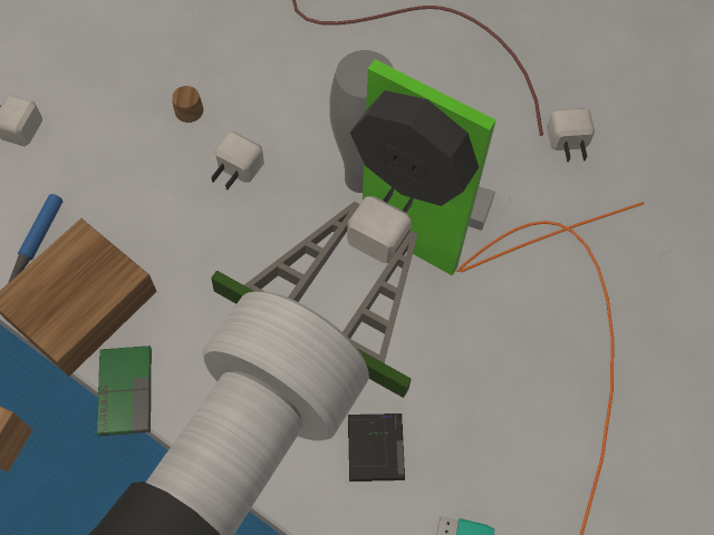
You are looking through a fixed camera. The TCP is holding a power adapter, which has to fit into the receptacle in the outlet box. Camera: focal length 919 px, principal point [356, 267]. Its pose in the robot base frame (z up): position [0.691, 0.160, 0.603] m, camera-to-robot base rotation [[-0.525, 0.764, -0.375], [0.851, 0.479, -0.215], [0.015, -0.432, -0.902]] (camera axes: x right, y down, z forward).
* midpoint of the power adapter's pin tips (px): [402, 195]
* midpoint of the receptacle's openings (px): [405, 164]
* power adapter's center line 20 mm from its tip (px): [385, 220]
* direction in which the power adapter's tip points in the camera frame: [0.50, -0.74, 0.44]
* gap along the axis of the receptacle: 18 mm
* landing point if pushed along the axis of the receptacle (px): [418, 172]

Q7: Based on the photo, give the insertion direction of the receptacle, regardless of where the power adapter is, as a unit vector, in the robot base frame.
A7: [-1.00, 0.00, 0.00]

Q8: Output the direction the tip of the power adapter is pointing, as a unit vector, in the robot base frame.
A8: [-1.00, -0.02, -0.07]

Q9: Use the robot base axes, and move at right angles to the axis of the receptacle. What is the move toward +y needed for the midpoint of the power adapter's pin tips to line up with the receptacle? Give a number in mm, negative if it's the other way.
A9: -9

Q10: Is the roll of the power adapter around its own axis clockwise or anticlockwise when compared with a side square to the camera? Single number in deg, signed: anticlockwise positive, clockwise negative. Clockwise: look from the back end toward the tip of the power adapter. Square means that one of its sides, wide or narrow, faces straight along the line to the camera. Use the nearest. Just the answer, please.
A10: 13

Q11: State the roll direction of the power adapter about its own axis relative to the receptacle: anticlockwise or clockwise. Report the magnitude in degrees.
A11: 0 degrees

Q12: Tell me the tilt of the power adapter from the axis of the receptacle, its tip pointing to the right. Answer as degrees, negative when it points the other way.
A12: 0

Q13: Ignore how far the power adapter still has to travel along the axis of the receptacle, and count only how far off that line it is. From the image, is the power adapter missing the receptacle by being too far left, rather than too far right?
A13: No
